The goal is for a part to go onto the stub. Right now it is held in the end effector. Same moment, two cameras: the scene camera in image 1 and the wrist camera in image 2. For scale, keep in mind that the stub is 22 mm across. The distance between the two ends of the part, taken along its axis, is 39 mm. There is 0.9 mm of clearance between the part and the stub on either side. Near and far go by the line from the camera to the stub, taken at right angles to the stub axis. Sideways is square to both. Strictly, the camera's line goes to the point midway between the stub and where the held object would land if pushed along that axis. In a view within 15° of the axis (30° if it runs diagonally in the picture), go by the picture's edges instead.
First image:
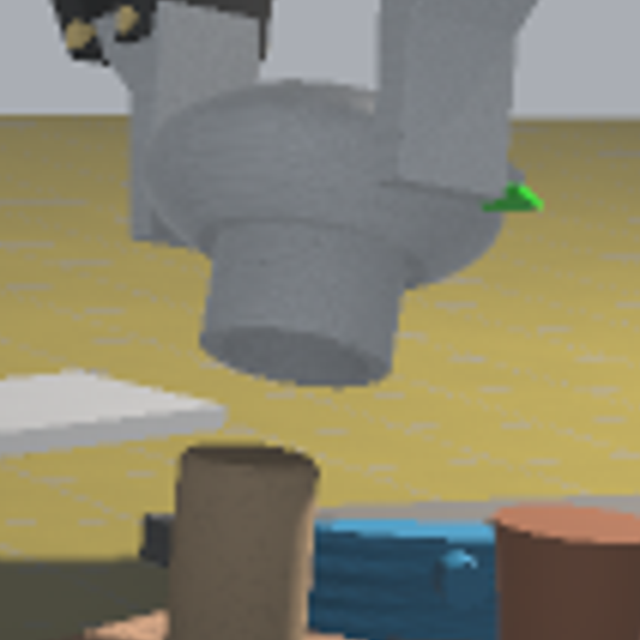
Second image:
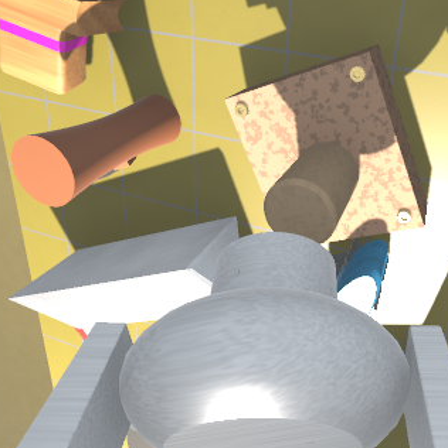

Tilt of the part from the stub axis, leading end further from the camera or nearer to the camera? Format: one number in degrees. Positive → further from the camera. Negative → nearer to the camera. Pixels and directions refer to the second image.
-9
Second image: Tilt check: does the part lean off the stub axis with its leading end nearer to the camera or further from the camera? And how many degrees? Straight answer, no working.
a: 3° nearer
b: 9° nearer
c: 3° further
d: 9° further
b
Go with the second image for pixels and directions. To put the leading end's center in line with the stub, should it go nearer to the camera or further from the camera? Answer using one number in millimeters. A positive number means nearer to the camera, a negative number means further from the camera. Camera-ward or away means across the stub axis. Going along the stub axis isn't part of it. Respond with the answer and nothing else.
6
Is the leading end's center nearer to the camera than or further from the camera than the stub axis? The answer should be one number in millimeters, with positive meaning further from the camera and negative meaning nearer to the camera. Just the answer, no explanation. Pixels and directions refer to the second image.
6
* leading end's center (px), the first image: x=294, y=357
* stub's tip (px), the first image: x=249, y=454
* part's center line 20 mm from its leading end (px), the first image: x=314, y=237
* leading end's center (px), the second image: x=276, y=268
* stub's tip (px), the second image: x=297, y=216
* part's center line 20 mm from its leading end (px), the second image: x=271, y=346
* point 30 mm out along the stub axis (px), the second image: x=251, y=282
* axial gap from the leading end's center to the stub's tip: 15 mm
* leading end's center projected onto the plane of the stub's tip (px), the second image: x=296, y=236
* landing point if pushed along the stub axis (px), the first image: x=286, y=453
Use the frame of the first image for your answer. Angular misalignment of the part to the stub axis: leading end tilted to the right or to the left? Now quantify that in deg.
5° left
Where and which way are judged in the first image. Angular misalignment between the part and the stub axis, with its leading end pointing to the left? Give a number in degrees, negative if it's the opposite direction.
5
